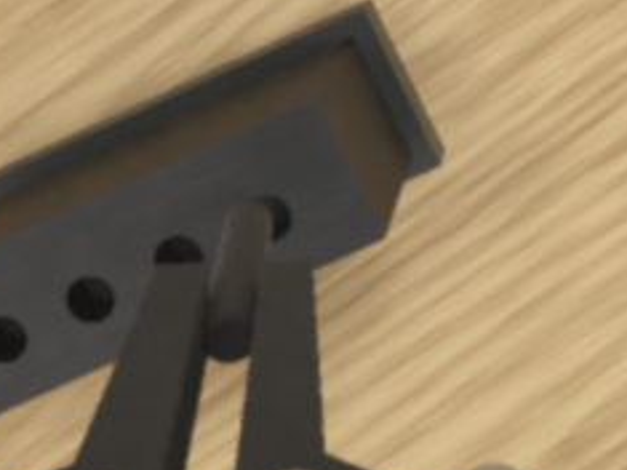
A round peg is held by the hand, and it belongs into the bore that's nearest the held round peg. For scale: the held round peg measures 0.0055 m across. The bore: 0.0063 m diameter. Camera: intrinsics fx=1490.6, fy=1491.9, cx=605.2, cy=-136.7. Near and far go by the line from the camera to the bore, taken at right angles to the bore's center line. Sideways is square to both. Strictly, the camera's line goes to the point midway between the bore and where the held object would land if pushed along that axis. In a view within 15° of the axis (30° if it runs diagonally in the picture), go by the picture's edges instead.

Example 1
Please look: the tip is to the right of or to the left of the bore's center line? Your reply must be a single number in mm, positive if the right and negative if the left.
-1.8
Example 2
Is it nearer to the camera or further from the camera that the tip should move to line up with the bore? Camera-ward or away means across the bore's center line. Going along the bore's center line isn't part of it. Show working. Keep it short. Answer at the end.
Tip at (249, 221), bore at (267, 218)
Gap along the axis ≈ 7.9 mm
Pushed straight in, it lands at (262, 198)
Its miss has a component of 15.3 px nearer to the camera
Scale that way ≈ 7.73 px/mm
Offset = 15.3 / 7.73 = 2.0 mm
=> Further
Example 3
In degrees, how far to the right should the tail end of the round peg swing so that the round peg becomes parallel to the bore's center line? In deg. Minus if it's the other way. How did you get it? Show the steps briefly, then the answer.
Tip at (249, 221)
30 mm back along its center line: (228, 341)
If it were straight, that would be at (184, 329)
The difference has a component of 43.8 px to the right
At about 10.03 px/mm, that's 43.8 / 10.03 = 4.4 mm
Its tail end leans asin(4.4 / 30) = 8° that way, so its tip points to the left
=> -8
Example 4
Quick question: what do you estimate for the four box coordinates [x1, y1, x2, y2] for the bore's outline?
[242, 194, 292, 242]
